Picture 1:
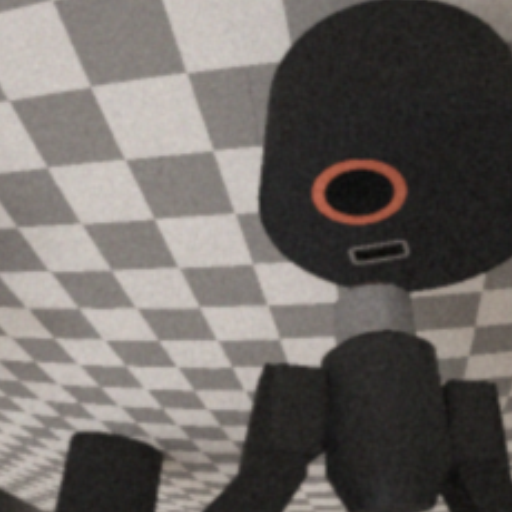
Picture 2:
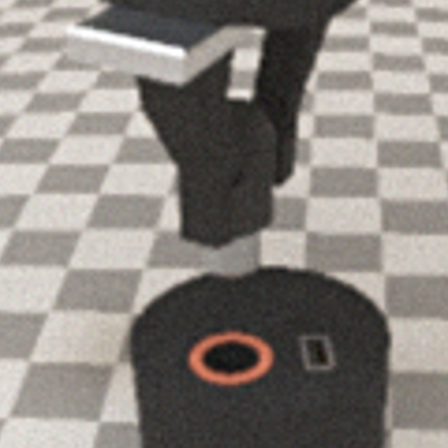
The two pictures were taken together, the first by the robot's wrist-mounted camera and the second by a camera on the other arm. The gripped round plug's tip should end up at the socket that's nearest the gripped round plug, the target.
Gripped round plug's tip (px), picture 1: (371, 295)
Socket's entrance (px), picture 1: (359, 193)
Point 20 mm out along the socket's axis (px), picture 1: (362, 267)
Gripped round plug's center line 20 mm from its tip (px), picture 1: (381, 390)
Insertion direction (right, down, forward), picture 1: [0.07, -0.72, 0.69]
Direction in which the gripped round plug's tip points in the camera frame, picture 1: [0.00, -0.72, 0.69]
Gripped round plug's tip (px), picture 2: (231, 268)
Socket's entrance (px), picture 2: (230, 357)
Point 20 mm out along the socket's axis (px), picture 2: (228, 292)
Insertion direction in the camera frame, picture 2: [0.00, 0.82, 0.58]
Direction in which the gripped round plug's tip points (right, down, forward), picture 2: [-0.02, 0.85, 0.52]
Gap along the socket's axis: 26 mm
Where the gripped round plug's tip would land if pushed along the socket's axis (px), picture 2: (234, 354)
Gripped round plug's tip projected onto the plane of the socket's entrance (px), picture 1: (366, 195)

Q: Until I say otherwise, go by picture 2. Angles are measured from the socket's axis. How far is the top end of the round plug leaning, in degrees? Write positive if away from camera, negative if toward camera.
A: +3°

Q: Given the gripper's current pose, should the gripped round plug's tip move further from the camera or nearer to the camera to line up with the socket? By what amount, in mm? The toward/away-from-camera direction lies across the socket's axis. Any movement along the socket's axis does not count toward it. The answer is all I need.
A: 1 mm nearer
